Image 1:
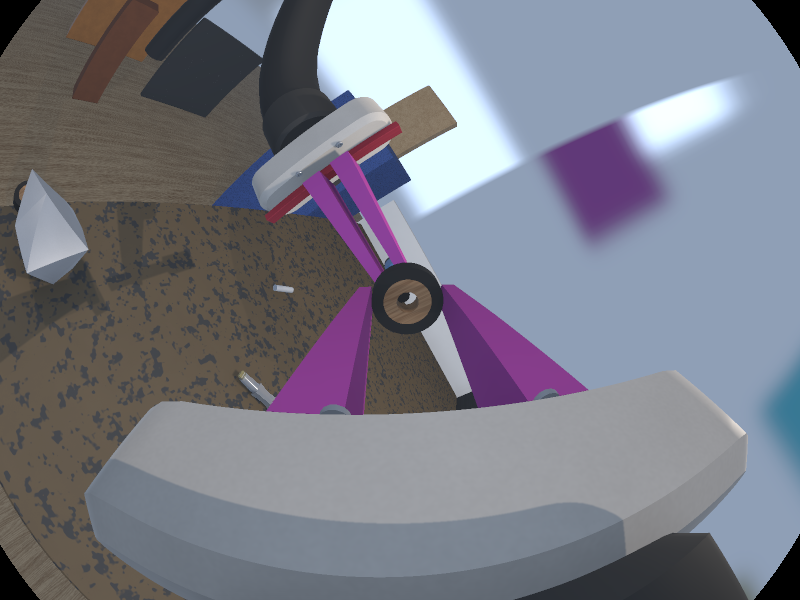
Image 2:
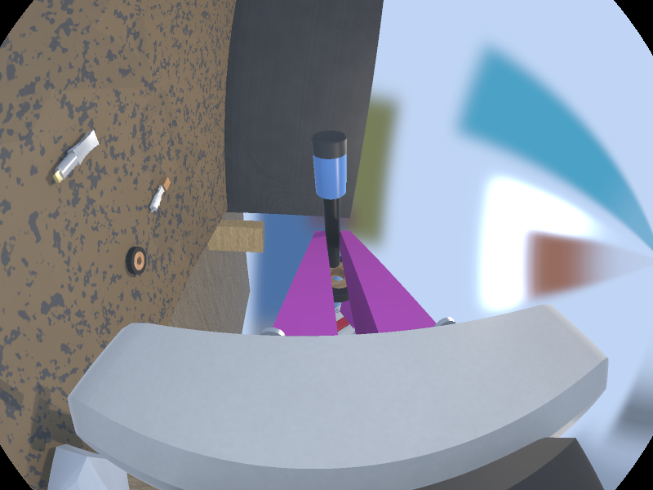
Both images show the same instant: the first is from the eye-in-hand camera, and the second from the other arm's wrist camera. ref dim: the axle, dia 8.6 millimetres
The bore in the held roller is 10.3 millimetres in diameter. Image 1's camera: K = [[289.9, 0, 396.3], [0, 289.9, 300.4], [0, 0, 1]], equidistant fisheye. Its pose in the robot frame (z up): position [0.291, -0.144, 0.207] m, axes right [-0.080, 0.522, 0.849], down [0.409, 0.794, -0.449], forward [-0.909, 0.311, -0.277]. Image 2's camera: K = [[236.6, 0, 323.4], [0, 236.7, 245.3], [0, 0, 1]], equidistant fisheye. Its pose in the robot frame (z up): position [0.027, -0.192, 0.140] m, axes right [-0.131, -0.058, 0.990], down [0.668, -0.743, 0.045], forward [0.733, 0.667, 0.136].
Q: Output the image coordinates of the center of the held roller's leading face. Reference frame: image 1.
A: (406, 294)
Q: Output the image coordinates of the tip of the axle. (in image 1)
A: (401, 295)
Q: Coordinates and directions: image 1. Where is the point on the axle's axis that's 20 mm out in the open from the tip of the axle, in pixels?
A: (405, 307)
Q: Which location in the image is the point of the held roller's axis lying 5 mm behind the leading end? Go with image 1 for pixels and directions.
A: (407, 298)
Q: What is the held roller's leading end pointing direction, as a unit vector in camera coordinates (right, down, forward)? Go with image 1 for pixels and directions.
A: [-0.03, -0.38, 0.92]
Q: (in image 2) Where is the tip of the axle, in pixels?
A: (333, 262)
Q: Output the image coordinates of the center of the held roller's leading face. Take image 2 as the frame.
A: (338, 274)
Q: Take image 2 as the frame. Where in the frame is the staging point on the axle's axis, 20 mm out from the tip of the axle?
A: (333, 279)
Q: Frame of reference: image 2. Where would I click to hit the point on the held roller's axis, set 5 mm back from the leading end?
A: (337, 278)
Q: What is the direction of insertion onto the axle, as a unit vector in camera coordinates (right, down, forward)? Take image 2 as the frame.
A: [-0.05, -0.68, -0.73]
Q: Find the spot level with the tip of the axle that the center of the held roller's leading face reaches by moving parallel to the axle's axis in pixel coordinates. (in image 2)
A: (338, 265)
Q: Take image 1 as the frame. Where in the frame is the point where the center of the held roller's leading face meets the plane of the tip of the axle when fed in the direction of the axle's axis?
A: (404, 289)
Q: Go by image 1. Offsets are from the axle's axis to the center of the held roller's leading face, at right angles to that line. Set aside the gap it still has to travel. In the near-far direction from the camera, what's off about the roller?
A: It's too near the camera.
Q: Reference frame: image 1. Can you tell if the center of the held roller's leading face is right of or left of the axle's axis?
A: Right
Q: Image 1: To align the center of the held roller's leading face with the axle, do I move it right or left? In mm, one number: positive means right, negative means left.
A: -2.3
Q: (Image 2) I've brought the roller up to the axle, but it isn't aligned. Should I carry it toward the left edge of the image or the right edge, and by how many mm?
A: The left edge, 3.1 mm
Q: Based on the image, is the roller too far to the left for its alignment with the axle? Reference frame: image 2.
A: No
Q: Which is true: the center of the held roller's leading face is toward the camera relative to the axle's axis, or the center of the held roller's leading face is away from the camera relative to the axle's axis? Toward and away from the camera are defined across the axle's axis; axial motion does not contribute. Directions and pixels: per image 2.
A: Toward
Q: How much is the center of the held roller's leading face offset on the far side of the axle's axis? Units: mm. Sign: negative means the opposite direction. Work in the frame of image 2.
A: -1.9
